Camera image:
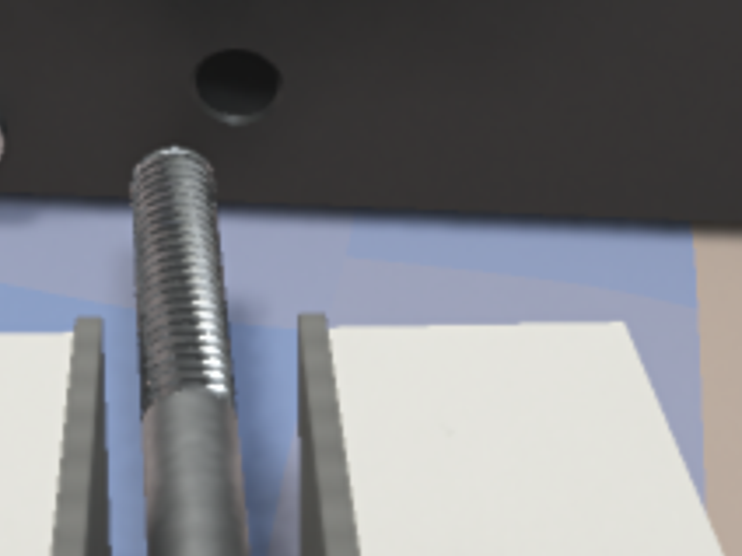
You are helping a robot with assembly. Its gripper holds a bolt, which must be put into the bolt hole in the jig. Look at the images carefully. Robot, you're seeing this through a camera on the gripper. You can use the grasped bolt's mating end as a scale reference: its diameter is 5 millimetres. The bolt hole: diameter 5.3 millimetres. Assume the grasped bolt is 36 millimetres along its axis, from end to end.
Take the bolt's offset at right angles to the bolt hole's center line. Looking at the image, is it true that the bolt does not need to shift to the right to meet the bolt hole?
No
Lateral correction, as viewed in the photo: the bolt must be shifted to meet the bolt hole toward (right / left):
Right
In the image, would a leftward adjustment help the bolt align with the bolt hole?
No
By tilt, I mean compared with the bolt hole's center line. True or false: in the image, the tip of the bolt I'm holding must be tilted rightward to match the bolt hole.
True
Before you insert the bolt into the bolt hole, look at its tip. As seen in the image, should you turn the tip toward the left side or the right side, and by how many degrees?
The right side, 7 degrees
